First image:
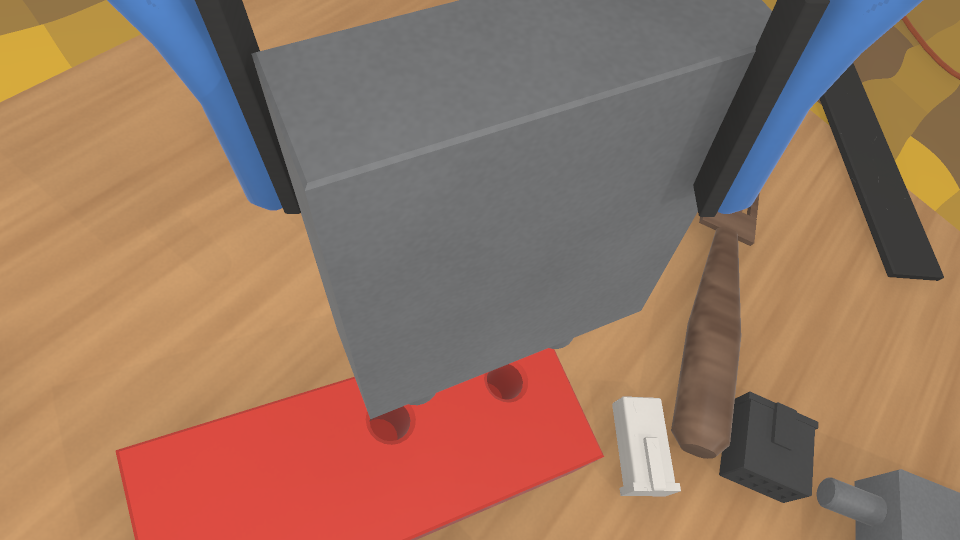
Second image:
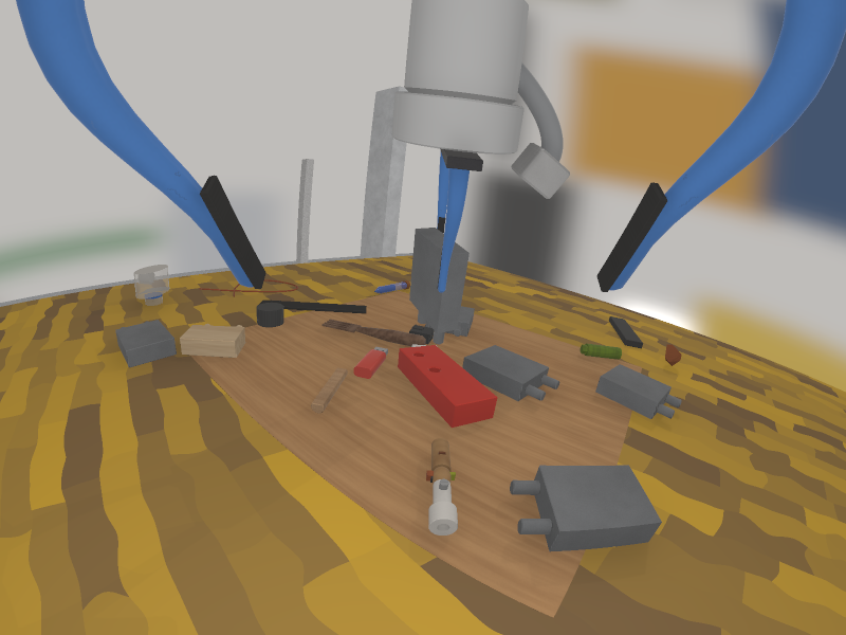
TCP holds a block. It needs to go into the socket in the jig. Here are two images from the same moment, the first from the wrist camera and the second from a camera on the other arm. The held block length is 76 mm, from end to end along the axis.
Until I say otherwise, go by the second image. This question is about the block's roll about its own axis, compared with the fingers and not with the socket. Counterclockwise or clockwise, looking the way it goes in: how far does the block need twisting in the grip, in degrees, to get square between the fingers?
clockwise, 24.2 degrees
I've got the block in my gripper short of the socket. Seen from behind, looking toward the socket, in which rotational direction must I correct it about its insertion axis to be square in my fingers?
Clockwise
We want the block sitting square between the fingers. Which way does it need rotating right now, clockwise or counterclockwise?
It needs rotating clockwise, by 24.2°.
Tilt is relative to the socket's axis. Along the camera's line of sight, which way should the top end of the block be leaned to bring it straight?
Away from the camera
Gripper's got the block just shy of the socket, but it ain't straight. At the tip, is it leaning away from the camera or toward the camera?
Away
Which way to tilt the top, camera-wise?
Away from the camera.
